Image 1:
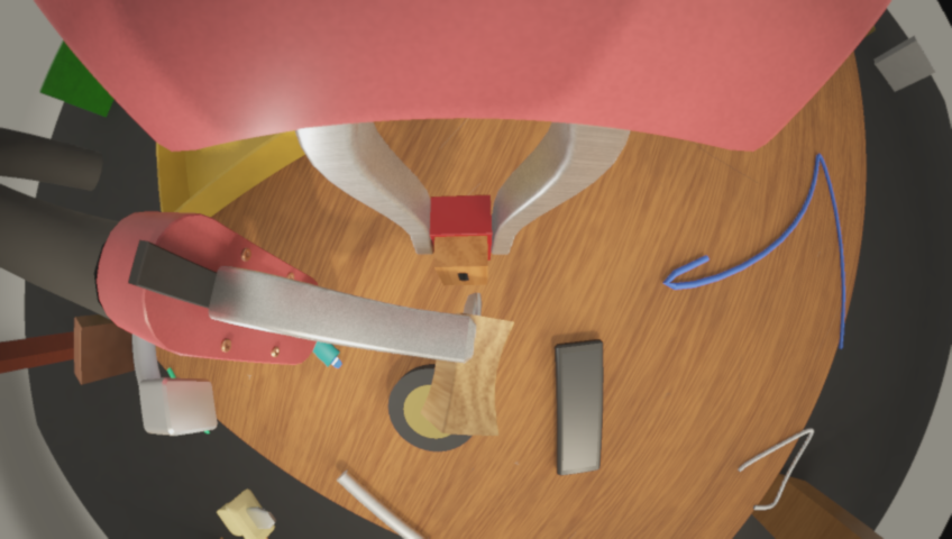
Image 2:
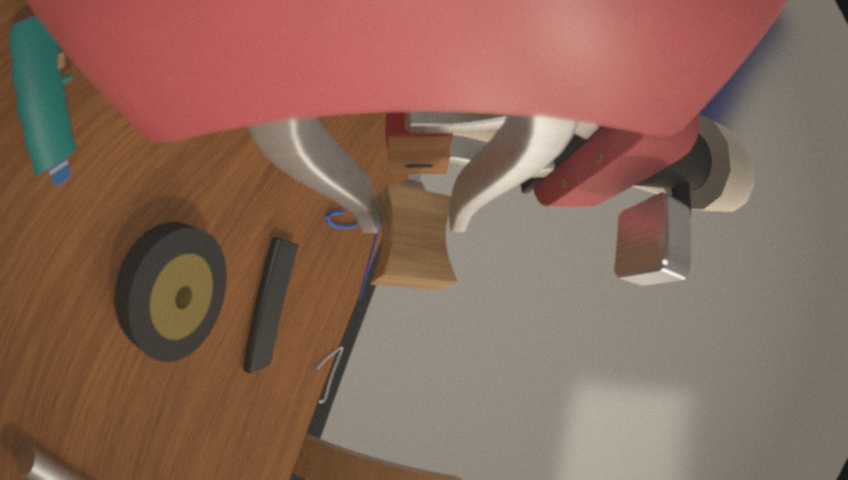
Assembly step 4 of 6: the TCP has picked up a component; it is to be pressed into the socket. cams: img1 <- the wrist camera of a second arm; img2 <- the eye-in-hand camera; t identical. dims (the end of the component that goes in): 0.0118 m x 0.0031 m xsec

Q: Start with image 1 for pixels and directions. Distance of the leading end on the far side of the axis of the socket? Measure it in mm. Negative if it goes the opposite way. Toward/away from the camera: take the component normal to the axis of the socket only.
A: 2
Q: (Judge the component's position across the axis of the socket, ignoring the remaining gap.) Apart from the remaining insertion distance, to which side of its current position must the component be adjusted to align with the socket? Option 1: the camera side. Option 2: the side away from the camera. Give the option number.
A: 1
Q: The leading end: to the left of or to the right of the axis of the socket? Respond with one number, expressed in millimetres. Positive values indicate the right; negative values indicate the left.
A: 4
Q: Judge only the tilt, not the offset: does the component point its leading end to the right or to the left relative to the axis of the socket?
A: right
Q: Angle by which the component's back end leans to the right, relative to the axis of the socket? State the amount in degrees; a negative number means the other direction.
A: -8
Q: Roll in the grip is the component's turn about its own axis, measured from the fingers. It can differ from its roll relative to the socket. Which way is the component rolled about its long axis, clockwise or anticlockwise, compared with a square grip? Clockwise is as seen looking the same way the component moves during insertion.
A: clockwise
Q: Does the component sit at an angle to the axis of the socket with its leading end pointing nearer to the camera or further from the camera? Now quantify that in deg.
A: nearer, 1°
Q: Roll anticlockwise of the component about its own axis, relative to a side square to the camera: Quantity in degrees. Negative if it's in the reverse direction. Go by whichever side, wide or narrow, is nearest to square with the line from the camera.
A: -20
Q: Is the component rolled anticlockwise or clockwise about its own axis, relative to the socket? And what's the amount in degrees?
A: clockwise, 23°
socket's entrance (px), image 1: [463, 276]
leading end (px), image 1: [474, 294]
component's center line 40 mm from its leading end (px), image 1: [458, 409]
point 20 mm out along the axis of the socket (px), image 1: [463, 335]
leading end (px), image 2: [413, 181]
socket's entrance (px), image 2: [419, 165]
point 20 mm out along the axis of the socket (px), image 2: [419, 209]
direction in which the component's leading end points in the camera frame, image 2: [0.01, -0.94, 0.33]
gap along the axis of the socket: 6 mm
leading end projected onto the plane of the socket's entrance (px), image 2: [413, 169]
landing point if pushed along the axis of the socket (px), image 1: [474, 278]
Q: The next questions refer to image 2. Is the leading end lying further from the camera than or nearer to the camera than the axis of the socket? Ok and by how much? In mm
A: further, 4 mm
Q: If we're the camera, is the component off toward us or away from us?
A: away from us
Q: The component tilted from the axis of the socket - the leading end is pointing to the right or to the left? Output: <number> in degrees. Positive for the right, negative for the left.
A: 0
